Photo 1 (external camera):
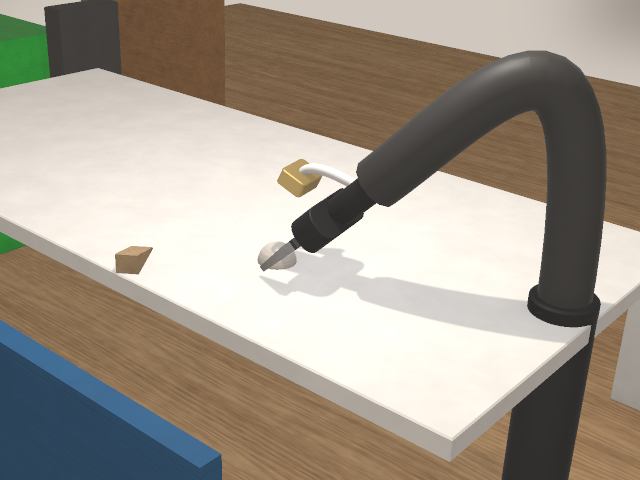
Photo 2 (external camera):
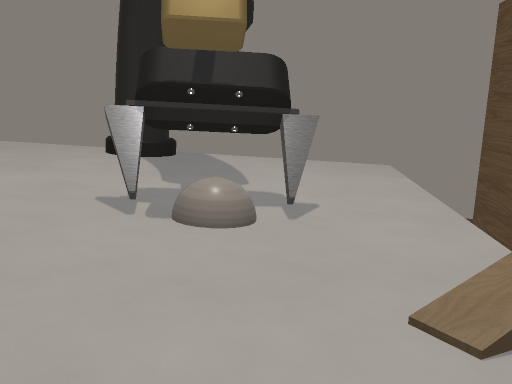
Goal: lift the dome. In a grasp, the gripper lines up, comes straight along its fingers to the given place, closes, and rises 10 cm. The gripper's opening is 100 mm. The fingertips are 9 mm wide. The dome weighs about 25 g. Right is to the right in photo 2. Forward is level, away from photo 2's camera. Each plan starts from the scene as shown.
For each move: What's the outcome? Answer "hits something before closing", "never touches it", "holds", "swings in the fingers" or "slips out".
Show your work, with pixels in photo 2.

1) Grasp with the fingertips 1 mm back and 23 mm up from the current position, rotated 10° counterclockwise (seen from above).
Open fingertips: [136, 163] and [288, 166]
Their height above the table: 34 mm
Way in: clear.
Between the pads: nothing. They close 6 mm short of it.
Answer: never touches it

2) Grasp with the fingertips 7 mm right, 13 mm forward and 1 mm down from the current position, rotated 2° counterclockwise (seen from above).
Open fingertips: [149, 196] and [296, 200]
Their height above the table: 10 mm
Way in: clear.
The fingers overlap it by 6 mm from their tips.
They meet a corner or a slope.
That's too steep for friction to hold.
Answer: slips out
